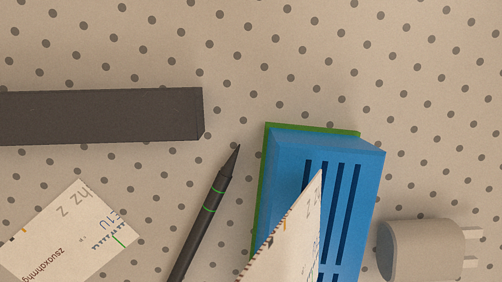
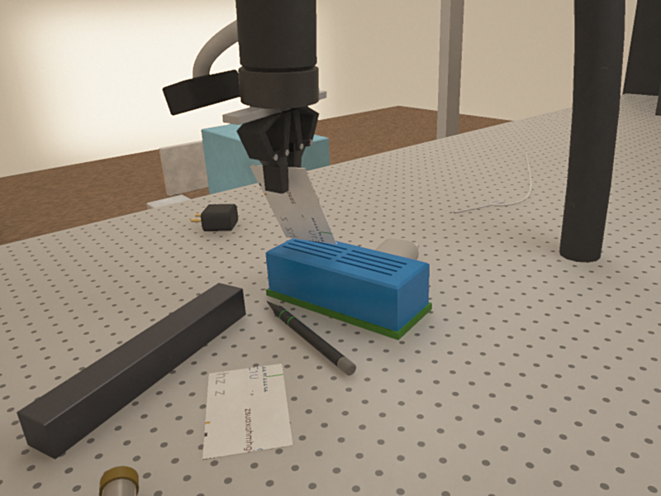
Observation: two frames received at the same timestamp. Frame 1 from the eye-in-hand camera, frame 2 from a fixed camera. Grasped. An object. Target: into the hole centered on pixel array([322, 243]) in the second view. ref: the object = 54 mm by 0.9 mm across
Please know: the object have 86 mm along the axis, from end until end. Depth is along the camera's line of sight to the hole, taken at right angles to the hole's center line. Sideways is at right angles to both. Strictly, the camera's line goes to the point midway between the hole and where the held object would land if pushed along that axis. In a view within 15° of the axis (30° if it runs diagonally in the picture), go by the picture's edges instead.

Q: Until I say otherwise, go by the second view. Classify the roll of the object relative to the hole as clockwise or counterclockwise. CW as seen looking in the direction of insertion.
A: Counterclockwise

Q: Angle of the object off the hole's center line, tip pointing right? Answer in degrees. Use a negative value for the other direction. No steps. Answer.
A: 15

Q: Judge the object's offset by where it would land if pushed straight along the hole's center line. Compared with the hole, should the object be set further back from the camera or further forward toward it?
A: Further back

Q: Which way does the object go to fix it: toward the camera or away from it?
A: Away from the camera, 13.4 mm.

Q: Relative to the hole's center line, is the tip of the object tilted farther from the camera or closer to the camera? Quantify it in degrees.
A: 21° farther

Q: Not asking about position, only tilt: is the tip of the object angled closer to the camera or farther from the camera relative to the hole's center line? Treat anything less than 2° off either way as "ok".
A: Farther
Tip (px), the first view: (318, 224)
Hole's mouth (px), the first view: (347, 217)
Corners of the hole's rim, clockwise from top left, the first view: (355, 163), (361, 164), (340, 265), (335, 265)
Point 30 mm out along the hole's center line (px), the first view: (374, 253)
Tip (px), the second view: (310, 240)
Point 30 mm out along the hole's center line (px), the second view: (320, 213)
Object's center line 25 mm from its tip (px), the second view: (301, 220)
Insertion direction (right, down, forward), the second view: [0.04, 0.92, 0.39]
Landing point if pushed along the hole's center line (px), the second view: (311, 249)
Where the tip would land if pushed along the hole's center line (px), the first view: (314, 215)

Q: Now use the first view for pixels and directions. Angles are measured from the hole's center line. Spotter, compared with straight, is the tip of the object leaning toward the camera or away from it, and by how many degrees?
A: Away from the camera, 16°

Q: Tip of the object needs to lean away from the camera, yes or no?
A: No
